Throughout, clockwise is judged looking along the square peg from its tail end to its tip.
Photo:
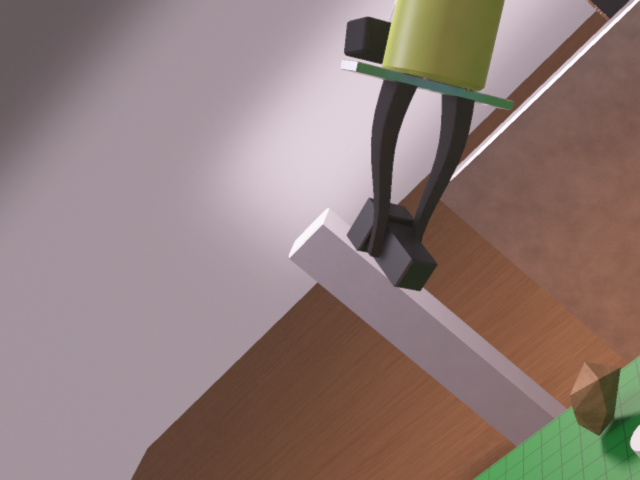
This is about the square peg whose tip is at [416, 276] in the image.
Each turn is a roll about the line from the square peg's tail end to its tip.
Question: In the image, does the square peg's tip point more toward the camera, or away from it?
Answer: toward
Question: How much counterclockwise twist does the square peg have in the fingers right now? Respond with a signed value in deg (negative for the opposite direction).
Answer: 4
